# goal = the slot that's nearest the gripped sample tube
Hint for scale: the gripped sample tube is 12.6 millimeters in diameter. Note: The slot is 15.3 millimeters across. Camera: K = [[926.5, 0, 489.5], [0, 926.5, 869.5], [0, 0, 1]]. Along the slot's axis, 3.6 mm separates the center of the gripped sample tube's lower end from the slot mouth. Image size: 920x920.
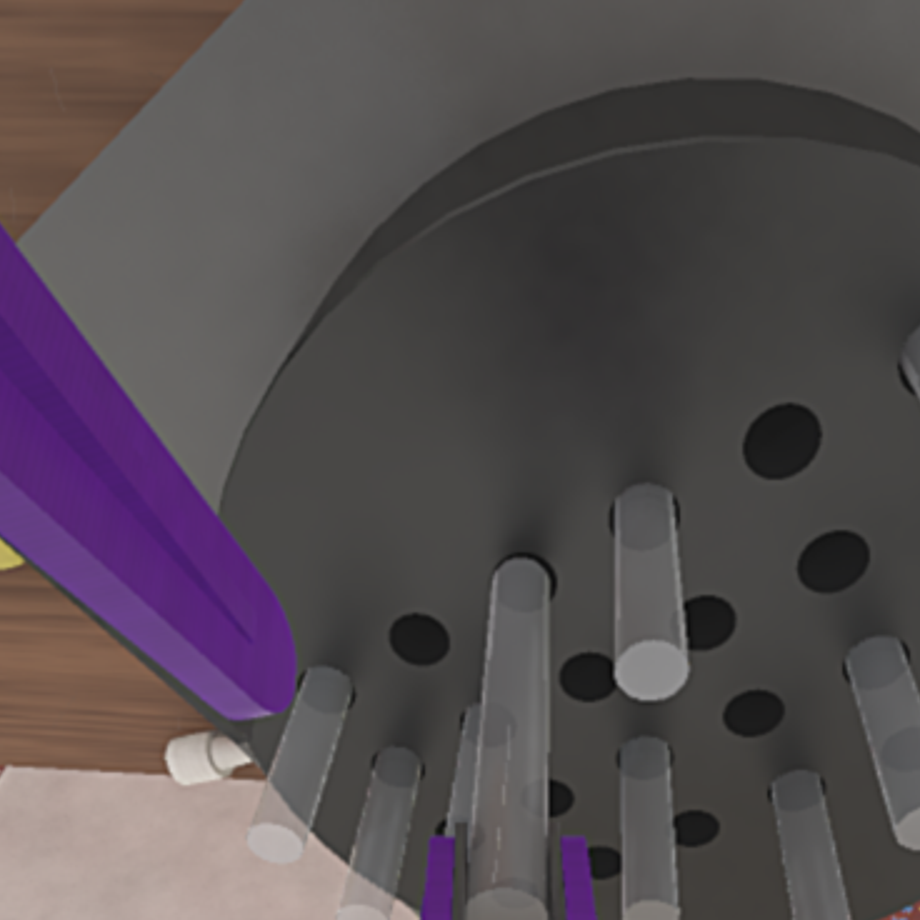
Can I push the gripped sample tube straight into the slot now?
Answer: Not yet. Tilt the gripped sample tube's back end 2° left and 2° away from the camera, pivoting on its tip. Move the gripped sample tube 2.2 mm away from the camera. Then slide it straight in.

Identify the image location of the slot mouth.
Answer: (524, 583)

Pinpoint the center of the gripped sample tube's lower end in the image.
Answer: (520, 582)

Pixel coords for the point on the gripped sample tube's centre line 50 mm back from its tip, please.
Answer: (514, 715)

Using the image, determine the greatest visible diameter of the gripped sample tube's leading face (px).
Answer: 50 px

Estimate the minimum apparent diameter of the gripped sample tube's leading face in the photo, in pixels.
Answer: 46 px

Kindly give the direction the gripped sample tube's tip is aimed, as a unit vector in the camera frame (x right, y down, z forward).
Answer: [0.05, -0.72, 0.70]

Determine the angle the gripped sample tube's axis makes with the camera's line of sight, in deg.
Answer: 28°

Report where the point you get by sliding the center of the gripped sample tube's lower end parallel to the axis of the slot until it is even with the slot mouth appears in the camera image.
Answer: (521, 574)

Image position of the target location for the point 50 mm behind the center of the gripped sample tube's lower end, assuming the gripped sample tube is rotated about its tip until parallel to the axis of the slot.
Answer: (503, 722)
